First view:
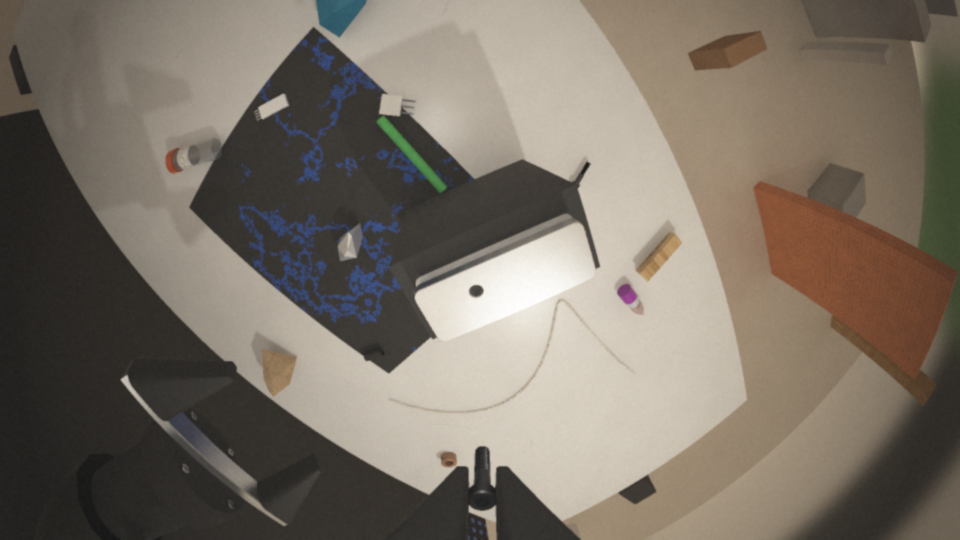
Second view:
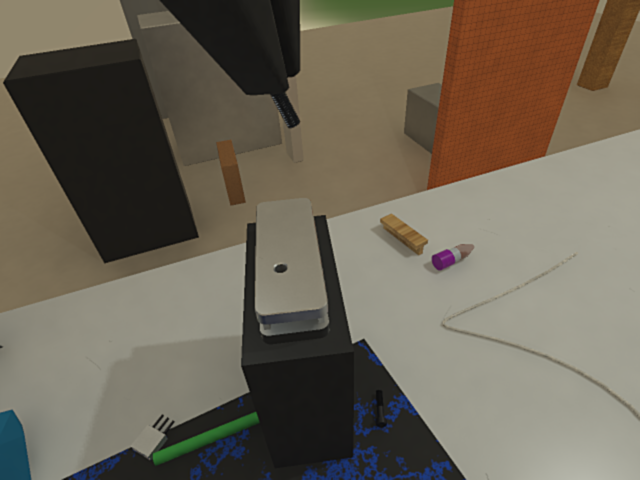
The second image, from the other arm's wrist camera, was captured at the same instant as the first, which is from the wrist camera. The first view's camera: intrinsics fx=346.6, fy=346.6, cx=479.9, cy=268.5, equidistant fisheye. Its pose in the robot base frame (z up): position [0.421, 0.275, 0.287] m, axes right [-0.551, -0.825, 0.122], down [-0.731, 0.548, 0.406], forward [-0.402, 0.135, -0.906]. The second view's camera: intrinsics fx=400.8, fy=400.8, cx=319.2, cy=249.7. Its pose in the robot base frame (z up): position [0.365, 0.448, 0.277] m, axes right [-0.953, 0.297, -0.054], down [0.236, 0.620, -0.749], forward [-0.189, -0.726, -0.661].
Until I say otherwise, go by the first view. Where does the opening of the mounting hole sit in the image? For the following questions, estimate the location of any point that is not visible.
(476, 291)
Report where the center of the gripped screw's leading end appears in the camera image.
(482, 451)
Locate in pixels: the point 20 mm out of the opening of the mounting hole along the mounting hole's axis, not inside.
(481, 313)
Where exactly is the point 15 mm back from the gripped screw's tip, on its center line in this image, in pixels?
(482, 479)
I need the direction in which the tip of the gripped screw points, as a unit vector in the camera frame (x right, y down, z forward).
[0.01, -0.07, 1.00]
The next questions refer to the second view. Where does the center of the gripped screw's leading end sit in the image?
(294, 124)
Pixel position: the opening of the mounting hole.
(280, 267)
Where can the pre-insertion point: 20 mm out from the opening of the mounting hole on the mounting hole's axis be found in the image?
(275, 236)
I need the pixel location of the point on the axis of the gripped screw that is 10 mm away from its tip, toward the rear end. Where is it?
(280, 98)
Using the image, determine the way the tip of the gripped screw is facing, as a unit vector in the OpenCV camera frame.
[0.42, 0.67, 0.61]
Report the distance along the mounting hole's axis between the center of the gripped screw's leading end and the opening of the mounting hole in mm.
78.0 mm
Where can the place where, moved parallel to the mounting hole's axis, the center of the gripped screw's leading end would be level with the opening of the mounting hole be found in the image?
(310, 283)
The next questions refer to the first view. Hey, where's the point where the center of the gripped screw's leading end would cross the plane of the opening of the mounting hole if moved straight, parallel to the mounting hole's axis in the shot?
(462, 322)
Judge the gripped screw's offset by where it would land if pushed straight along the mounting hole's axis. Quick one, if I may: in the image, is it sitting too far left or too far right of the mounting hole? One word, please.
left
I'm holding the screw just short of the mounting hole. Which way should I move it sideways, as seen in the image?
Right.
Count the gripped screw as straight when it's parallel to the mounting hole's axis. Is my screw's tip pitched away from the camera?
Yes.
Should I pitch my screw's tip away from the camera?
No.
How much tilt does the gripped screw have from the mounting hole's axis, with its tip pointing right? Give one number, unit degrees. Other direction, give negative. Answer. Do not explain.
4.0
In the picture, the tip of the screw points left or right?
right
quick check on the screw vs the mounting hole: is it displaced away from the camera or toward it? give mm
away from the camera, 16.3 mm
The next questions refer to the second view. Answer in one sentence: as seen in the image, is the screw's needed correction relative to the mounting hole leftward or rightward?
Its needed correction is leftward.
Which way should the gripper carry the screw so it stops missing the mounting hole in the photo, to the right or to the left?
It should carry it to the left.
